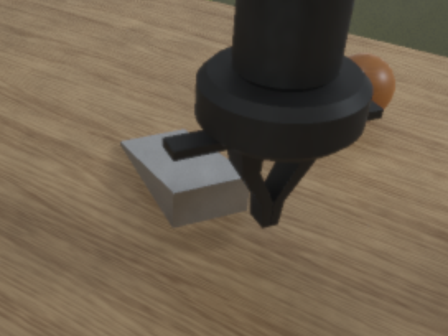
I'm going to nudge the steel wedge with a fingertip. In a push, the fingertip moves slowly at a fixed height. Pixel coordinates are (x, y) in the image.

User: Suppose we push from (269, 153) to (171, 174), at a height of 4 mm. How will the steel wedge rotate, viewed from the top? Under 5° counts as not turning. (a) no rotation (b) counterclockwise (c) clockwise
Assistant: b
